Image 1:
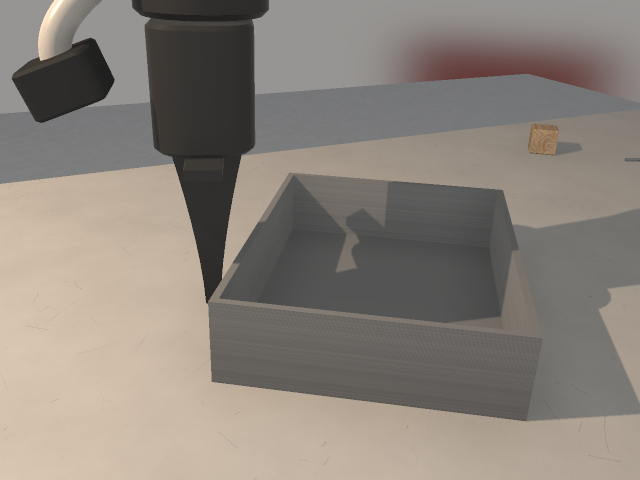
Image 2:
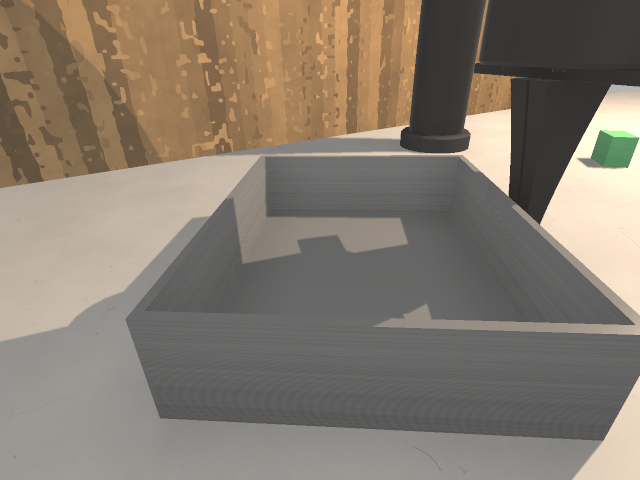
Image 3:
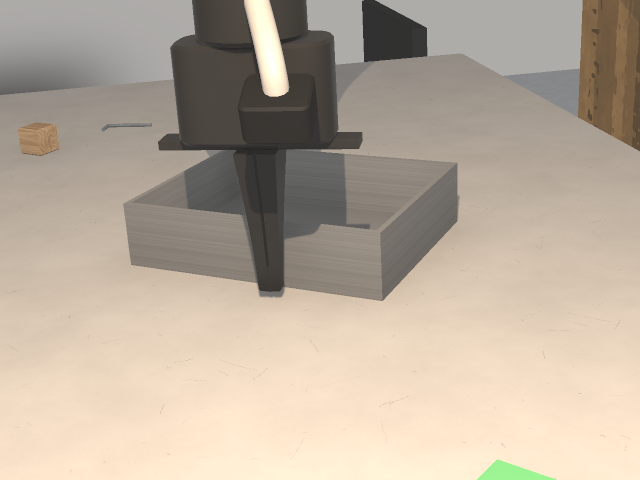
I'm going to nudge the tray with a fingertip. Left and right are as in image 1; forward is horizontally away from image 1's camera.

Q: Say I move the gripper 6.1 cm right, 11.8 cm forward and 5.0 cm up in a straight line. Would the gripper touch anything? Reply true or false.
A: true
